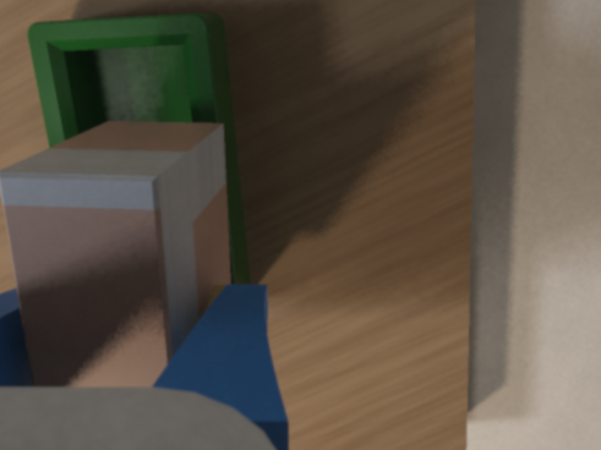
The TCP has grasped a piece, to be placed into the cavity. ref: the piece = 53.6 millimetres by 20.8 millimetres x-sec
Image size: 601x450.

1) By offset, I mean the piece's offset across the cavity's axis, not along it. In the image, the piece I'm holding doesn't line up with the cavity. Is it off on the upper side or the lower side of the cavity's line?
lower
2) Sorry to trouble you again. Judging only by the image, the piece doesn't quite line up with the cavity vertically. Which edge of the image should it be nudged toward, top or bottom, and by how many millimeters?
Top, 11.7 mm
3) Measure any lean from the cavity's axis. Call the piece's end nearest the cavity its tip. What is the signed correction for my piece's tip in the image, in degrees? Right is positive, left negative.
-4°
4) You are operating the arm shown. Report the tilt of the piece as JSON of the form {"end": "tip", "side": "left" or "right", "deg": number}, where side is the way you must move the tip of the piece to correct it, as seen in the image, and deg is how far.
{"end": "tip", "side": "left", "deg": 4}
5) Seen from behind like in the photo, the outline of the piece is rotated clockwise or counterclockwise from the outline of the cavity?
clockwise
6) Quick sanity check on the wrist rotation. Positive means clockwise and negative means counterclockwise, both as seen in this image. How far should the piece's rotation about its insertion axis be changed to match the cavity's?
-3°
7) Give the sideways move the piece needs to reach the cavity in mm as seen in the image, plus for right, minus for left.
-7.2 mm
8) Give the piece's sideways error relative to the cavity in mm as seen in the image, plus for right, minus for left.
+7.2 mm
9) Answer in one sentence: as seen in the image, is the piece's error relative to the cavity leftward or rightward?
Its error is rightward.
